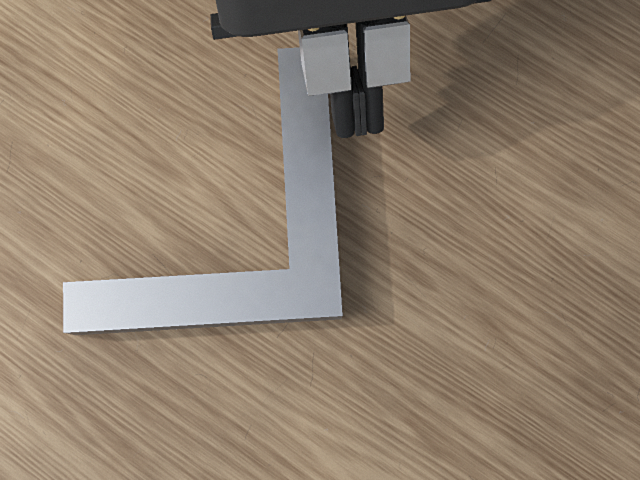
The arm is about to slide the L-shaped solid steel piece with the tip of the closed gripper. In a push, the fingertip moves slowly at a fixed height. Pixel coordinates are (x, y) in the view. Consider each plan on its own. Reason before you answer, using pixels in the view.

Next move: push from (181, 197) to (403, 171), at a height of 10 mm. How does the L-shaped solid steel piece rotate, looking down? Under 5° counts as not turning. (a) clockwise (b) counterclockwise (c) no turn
Center of mass: (253, 235)
Looking along the push, its line passes 22 mm left of the center of mass.
Pushing on the left turns it clockwise.
Answer: a

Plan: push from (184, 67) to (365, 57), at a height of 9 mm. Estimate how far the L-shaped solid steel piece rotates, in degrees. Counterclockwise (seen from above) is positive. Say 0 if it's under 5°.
Center of mass: (253, 235)
Looking along the push, its line passes 86 mm left of the center of mass.
Pushing on the left turns it clockwise.
Answer: -26
